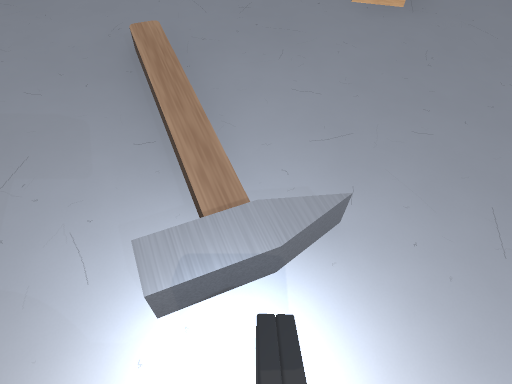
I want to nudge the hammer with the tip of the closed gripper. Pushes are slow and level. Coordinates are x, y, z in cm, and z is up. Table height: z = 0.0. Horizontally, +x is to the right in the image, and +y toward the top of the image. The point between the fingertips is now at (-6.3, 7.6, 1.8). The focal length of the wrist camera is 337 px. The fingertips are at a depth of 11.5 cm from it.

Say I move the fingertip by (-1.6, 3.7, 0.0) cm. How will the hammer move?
It slides along with almost no turn.

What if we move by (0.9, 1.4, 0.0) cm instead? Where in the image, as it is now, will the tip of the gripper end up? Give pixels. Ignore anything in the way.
(297, 290)

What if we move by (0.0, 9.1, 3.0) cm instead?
(272, 93)

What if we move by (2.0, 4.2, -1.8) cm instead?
(310, 246)

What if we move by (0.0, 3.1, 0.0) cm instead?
(272, 249)
